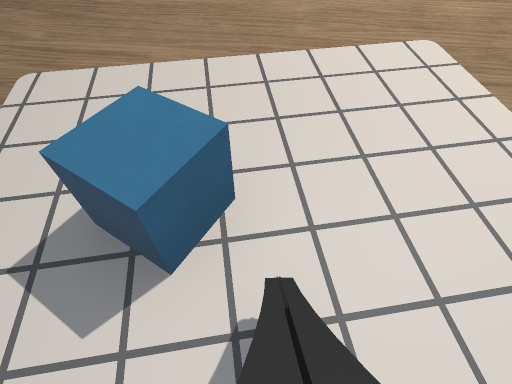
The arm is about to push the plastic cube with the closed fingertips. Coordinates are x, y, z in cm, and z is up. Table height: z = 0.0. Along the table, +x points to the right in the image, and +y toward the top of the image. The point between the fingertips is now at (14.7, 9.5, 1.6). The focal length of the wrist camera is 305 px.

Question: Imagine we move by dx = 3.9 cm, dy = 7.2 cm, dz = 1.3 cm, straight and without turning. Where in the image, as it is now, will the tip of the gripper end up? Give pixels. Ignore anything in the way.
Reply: (345, 157)

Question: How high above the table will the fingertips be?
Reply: 2.9 cm

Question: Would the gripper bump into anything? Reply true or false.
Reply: false
